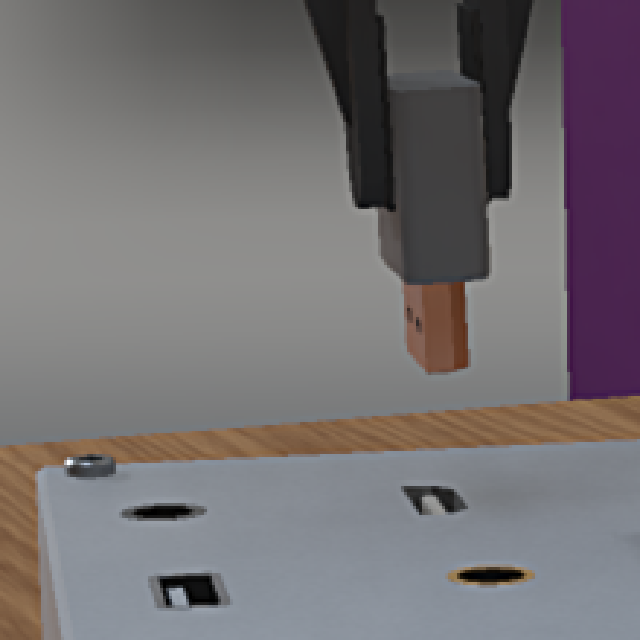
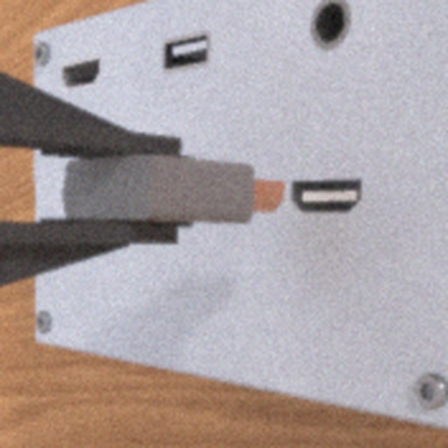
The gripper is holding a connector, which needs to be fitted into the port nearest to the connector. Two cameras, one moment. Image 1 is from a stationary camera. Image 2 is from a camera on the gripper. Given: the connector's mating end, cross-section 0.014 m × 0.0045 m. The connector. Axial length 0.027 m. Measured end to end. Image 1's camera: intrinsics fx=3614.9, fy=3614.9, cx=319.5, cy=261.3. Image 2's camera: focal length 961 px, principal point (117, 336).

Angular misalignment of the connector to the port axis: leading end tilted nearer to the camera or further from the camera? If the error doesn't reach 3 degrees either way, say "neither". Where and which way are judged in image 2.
neither

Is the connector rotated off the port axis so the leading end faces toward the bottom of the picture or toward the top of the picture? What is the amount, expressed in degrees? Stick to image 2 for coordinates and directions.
1.9 degrees down

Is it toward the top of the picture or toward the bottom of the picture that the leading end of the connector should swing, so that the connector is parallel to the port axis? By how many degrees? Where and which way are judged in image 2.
1.9 degrees up

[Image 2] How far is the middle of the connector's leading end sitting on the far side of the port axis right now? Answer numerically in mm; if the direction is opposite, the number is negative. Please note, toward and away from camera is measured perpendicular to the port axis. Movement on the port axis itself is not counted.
2.1

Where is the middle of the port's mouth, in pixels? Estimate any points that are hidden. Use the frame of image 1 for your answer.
(435, 499)

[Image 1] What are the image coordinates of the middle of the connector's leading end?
(439, 362)

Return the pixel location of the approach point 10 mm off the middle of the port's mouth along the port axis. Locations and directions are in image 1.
(433, 398)

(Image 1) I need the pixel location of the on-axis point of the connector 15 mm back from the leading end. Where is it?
(431, 208)

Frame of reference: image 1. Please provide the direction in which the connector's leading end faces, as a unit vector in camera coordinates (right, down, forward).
[0.06, 0.99, 0.13]

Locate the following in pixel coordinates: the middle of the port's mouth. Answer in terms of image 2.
(325, 196)

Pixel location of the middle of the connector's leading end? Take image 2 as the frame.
(252, 197)

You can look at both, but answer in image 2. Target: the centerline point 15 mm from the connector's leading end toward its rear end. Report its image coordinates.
(175, 192)

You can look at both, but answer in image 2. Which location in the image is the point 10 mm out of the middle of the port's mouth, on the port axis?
(280, 195)

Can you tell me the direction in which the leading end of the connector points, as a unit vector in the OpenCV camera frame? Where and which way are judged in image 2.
[0.81, -0.04, 0.58]

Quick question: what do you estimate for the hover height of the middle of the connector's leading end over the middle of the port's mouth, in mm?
13.9

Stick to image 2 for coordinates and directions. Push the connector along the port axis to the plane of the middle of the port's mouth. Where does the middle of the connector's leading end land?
(315, 198)

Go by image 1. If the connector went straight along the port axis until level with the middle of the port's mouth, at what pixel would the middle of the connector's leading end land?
(442, 503)
